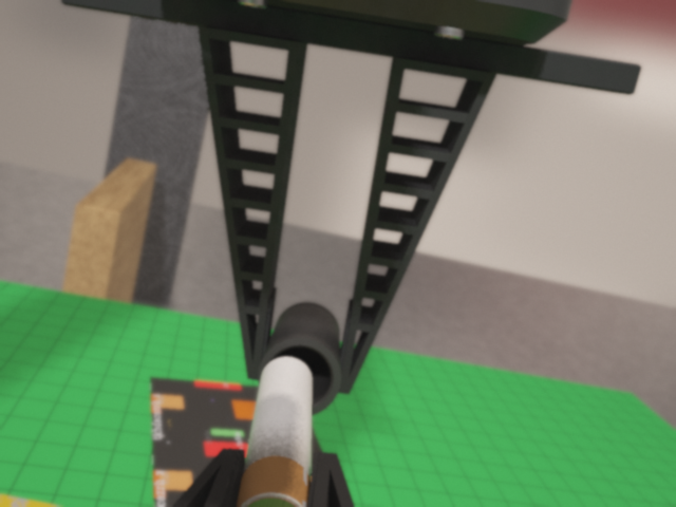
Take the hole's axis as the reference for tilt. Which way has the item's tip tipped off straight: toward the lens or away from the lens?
Toward the lens, by 6°.

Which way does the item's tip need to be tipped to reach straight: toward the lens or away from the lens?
Away from the lens, by 6°.

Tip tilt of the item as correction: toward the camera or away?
As correction, the tip should be tilted 6° away from the camera.

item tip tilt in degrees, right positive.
-3

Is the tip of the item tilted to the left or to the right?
The tip is tilted to the left.

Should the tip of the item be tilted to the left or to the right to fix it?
The tip should be tilted to the right.

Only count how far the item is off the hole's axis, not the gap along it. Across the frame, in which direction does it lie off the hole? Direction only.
left
